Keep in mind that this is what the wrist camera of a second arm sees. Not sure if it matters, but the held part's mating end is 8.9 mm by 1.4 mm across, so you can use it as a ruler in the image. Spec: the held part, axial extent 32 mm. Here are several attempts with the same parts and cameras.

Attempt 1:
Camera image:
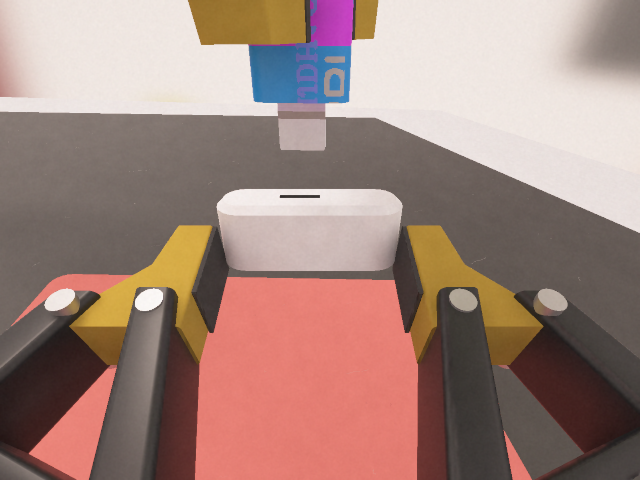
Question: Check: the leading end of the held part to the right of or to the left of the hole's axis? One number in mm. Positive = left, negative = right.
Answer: -0.9
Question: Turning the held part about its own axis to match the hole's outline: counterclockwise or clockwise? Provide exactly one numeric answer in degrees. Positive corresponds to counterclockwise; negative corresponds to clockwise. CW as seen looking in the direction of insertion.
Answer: +3
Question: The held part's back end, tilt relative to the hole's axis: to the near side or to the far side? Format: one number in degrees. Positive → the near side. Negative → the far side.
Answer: 0
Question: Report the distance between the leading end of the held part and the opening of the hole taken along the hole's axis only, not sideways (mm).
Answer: 11.6

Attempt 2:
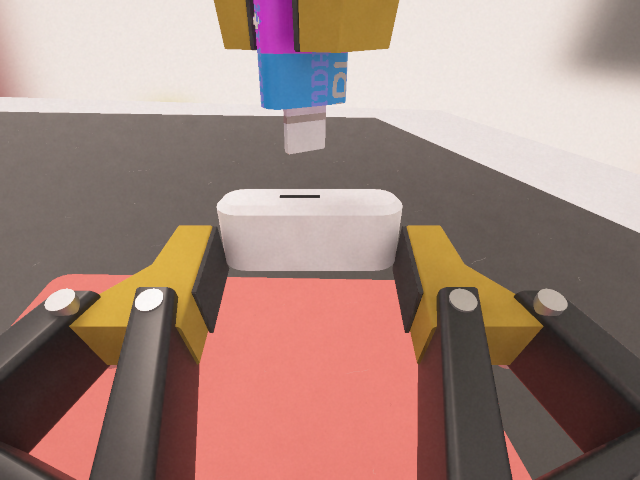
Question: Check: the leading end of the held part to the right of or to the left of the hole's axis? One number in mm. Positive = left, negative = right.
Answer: -1.5
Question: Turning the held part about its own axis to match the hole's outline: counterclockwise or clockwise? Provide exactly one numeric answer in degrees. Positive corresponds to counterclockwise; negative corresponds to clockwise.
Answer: -32
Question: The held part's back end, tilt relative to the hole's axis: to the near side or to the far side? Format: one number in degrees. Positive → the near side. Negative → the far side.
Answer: 0
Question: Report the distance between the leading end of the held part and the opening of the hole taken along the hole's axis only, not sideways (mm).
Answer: 10.4

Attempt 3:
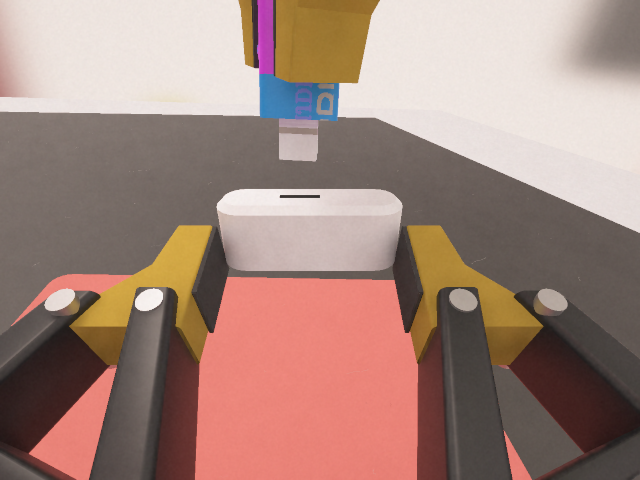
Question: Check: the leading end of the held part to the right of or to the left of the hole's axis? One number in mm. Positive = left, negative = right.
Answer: +0.2
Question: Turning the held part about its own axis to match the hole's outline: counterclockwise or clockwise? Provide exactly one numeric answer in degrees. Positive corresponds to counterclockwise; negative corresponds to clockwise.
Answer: +5
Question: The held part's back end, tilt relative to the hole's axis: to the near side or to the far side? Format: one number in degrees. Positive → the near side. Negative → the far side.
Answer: -11
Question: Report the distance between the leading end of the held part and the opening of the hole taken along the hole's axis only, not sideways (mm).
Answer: 5.6

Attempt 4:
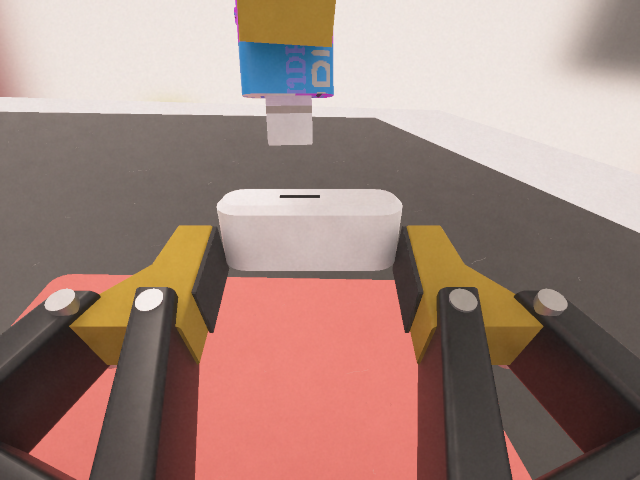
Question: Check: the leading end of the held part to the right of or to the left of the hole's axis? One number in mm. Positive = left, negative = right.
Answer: +1.6
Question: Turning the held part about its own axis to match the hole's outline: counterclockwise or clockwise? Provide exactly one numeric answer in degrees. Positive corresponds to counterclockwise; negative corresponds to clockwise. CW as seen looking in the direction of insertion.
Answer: -8
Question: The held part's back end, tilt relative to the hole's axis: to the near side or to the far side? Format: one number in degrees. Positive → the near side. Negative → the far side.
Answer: -16
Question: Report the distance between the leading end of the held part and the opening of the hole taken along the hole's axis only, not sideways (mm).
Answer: 12.1

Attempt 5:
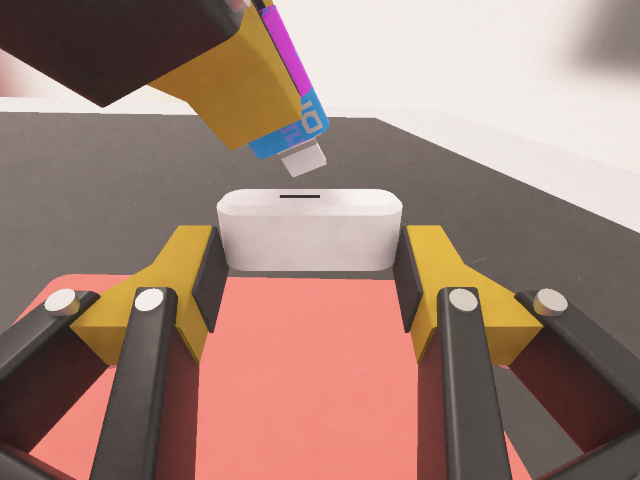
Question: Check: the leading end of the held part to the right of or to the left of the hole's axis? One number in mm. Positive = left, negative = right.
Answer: -2.4
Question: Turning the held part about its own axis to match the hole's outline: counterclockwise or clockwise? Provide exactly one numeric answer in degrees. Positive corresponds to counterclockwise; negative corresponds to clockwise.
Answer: 0
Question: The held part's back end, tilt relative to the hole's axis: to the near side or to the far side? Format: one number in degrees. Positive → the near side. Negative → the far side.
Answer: +18
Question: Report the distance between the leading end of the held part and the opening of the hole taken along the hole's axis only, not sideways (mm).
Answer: 3.9

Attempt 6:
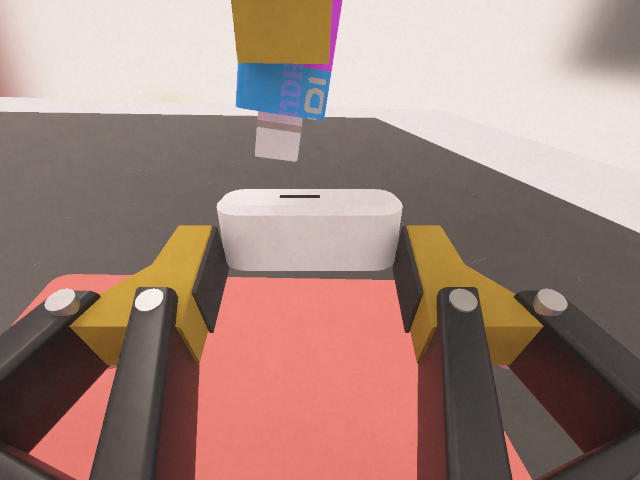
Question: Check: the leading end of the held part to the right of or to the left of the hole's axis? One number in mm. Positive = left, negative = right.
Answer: +4.7
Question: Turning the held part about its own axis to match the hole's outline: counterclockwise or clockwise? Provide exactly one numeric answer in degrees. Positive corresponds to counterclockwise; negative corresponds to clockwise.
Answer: -6
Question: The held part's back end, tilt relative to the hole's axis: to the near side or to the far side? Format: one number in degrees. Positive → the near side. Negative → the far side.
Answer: -5
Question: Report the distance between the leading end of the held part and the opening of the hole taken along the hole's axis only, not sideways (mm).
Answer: 8.7

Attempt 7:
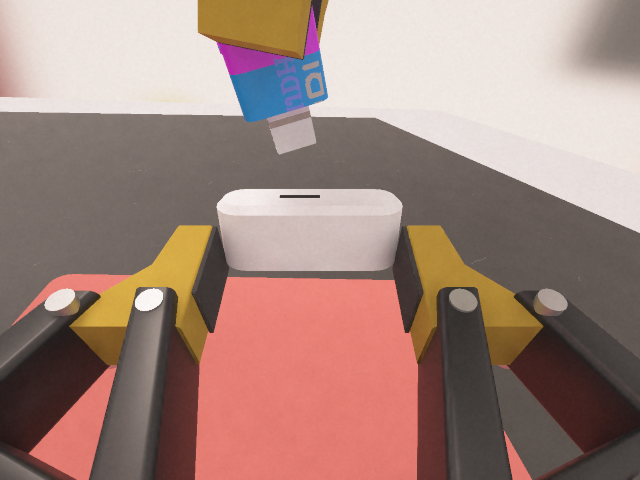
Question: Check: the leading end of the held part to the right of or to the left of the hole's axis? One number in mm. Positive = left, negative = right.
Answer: +0.3
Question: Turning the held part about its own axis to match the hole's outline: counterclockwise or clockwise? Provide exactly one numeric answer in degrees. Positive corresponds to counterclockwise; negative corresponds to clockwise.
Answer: -14
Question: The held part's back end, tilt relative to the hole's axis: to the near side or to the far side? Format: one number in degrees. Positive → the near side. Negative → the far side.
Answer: +9
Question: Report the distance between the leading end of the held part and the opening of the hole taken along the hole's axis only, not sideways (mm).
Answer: 9.6

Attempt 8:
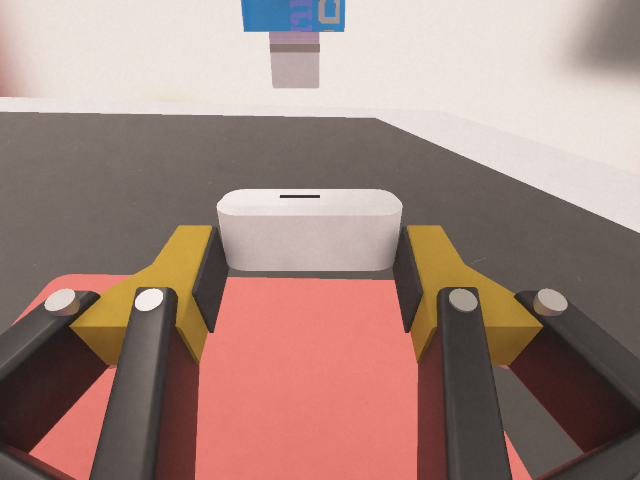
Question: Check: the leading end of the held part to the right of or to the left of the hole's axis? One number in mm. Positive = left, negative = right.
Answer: 0.0
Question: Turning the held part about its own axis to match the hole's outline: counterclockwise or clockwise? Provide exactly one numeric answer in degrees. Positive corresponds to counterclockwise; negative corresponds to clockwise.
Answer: 0
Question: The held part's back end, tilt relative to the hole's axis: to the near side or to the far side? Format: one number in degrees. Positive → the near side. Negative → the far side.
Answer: 0
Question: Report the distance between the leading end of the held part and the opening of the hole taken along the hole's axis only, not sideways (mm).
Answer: 22.4
